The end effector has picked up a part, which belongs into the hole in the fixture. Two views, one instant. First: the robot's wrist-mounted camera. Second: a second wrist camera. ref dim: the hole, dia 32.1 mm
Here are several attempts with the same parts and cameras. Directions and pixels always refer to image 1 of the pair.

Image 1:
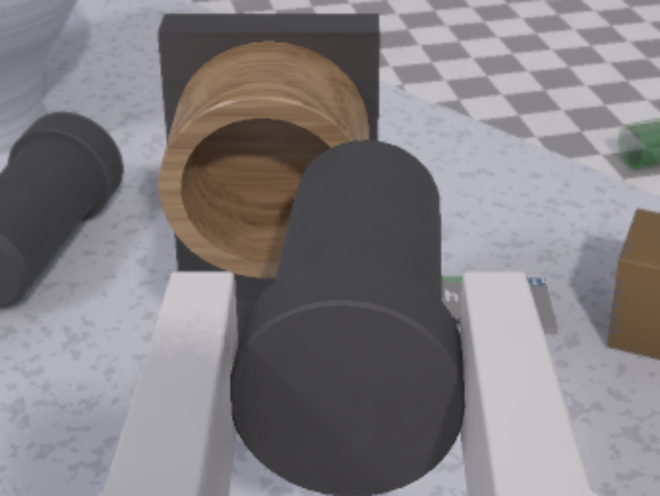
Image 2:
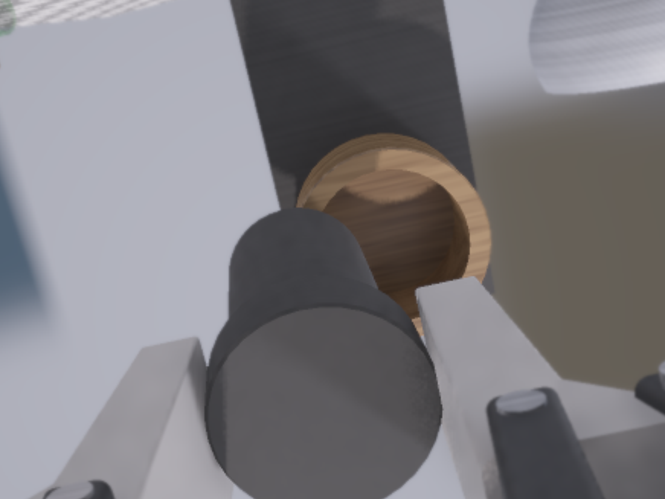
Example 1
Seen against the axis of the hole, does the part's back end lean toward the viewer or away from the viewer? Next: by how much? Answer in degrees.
Toward, 5°

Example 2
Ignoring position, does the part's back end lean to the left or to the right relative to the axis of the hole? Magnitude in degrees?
Left, 4°

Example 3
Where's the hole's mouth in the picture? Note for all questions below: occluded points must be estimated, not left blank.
(264, 192)

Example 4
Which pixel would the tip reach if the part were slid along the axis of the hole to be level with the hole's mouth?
(367, 193)

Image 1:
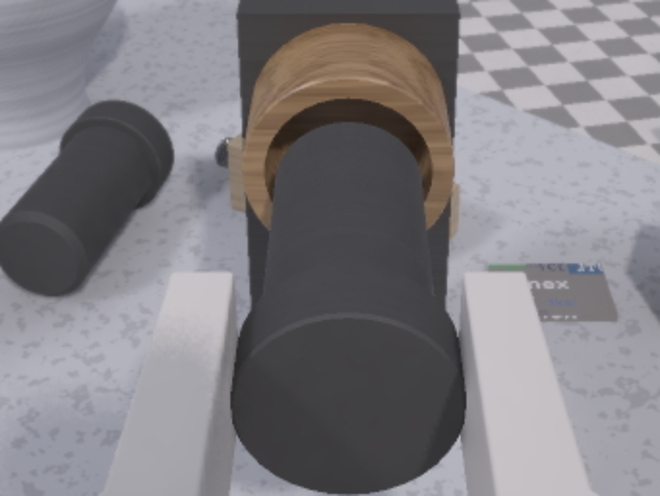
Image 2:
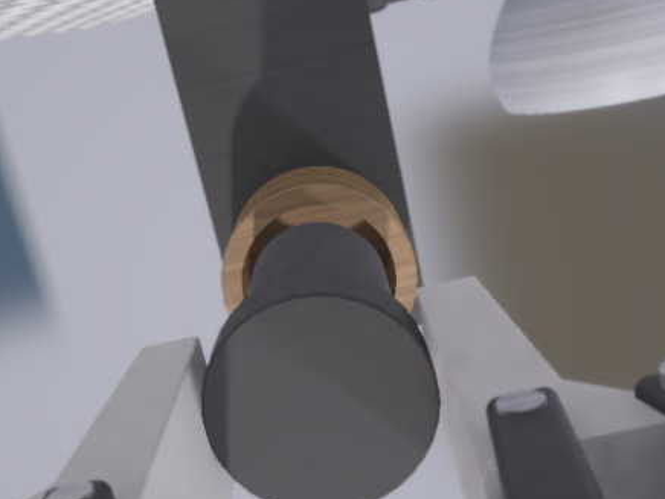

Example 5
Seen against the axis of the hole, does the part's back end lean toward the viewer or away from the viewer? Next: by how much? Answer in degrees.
0°

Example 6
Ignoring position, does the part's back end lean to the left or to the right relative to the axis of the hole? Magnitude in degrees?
0°

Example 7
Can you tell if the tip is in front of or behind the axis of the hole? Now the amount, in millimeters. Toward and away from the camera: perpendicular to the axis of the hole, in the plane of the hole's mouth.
0.0 mm

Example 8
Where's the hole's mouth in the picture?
(348, 173)

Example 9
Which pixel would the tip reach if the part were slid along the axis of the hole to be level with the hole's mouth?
(348, 173)

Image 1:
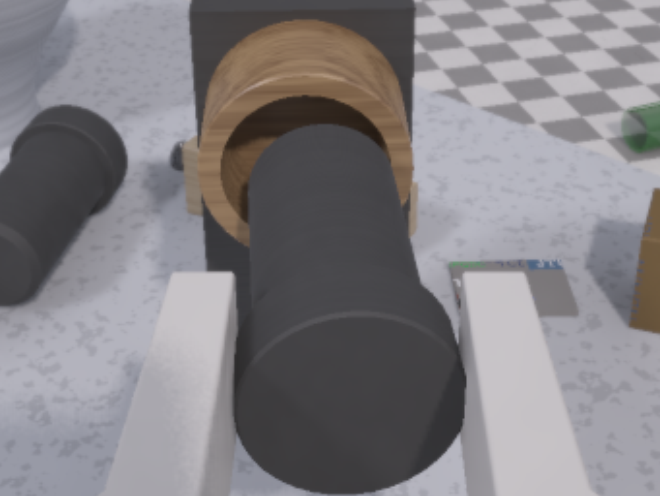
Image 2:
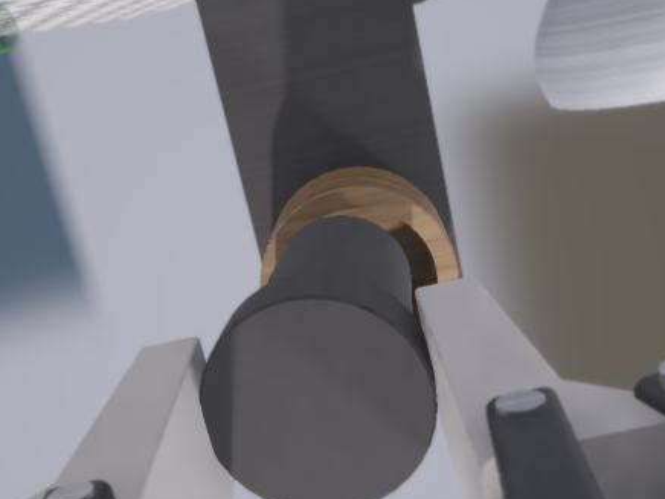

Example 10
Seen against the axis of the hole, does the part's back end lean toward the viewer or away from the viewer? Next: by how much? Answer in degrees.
0°

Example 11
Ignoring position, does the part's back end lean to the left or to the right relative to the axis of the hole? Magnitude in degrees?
Right, 3°

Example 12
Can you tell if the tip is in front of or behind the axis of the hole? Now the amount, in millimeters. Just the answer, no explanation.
Behind, 2.3 mm

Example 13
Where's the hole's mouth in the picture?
(306, 172)

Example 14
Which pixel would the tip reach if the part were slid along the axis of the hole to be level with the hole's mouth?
(321, 182)

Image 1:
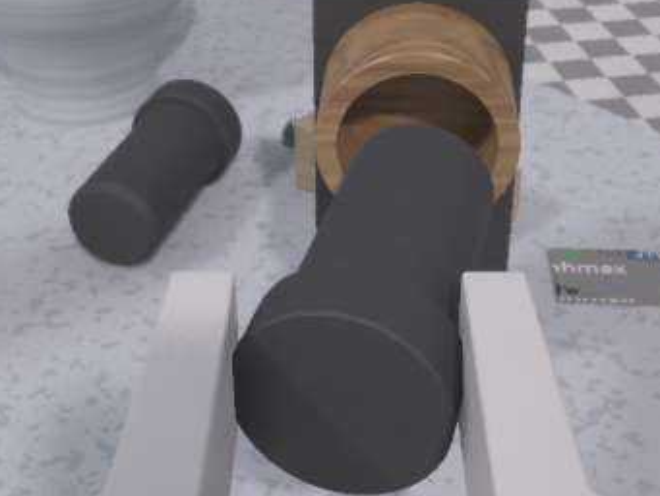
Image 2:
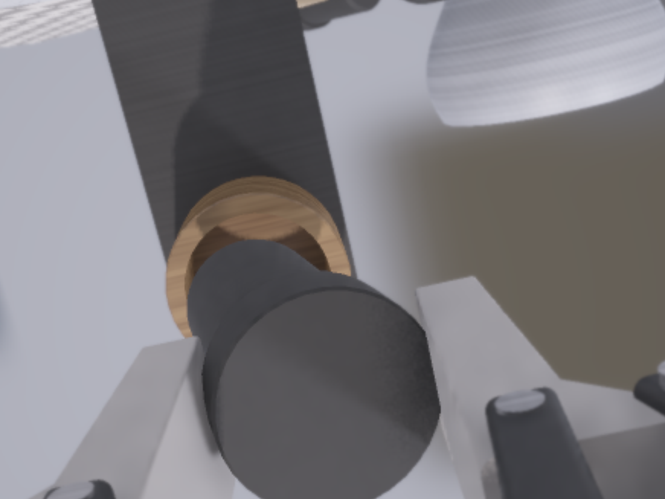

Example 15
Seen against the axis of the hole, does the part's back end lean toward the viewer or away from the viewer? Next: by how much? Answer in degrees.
0°

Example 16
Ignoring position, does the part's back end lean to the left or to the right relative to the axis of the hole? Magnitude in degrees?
Left, 11°

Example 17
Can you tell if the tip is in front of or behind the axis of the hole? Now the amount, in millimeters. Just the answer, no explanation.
Behind, 0.1 mm

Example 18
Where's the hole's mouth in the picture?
(417, 147)

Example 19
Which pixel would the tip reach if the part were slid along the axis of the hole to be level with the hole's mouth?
(422, 147)
